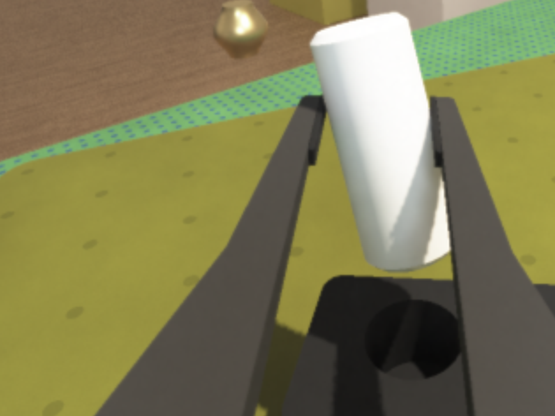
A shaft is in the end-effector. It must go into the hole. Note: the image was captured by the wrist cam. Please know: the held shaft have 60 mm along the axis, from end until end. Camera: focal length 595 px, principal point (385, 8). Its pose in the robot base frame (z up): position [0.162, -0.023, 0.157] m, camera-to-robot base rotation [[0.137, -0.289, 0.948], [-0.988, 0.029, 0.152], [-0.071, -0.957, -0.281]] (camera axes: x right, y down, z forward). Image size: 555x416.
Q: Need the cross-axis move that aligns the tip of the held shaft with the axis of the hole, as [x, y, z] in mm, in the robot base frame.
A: [-4.3, 0.9, 0.0]
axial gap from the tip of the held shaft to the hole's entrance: 2.3 cm
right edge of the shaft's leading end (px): (452, 240)
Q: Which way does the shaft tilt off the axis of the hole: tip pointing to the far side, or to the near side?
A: near side
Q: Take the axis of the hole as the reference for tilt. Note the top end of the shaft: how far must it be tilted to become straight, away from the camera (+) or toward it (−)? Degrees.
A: -12°
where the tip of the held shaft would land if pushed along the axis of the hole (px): (418, 323)
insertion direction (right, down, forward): [0.07, 0.96, 0.28]
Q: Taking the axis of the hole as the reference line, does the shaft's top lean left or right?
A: left
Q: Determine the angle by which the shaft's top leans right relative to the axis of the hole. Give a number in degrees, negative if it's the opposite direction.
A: -10
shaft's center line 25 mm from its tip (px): (389, 156)
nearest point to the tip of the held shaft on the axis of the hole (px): (407, 261)
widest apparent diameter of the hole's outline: 99 px
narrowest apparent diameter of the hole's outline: 80 px
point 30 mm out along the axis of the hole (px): (406, 238)
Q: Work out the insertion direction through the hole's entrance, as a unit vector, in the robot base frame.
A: [0.00, 0.00, -1.00]
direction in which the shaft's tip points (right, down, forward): [0.24, 0.97, 0.07]
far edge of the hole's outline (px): (411, 299)
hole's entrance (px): (413, 336)
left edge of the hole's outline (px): (364, 339)
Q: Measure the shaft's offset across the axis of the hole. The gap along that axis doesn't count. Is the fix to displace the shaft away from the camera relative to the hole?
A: No
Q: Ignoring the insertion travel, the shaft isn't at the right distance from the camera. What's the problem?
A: It's too far from the camera.
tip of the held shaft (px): (413, 249)
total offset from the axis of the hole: 0.4 cm
